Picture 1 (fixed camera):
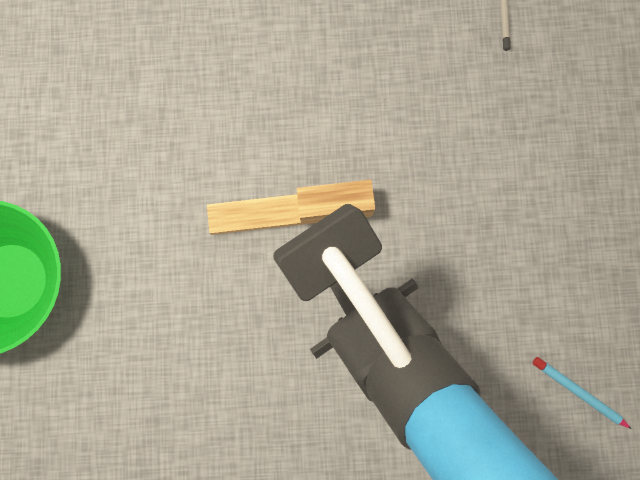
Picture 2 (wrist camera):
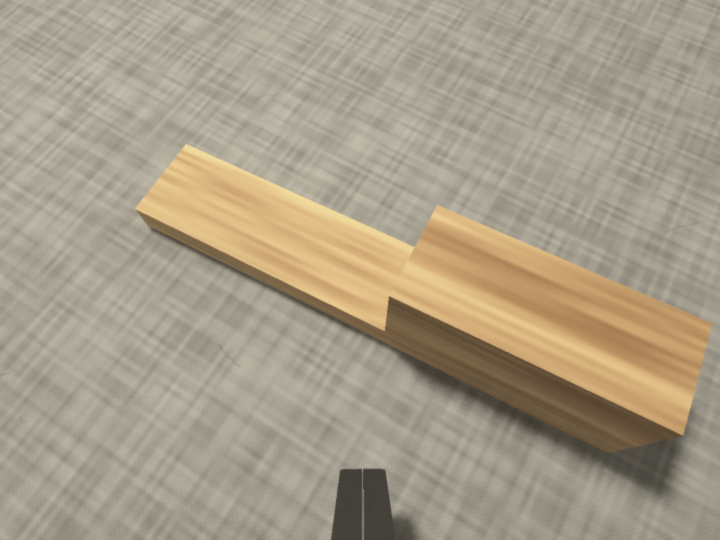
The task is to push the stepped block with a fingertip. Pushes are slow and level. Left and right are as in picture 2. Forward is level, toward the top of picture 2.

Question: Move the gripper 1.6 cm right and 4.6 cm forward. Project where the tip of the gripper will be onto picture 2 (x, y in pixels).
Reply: (422, 293)

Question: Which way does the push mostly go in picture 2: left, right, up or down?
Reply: up

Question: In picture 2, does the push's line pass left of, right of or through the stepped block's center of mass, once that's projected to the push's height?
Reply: Left of it

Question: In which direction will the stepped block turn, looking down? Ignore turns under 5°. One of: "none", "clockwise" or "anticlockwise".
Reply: clockwise

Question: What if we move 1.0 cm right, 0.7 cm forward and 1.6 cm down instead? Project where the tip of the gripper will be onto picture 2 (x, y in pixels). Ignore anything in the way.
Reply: (402, 453)

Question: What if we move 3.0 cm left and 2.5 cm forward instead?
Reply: (241, 372)
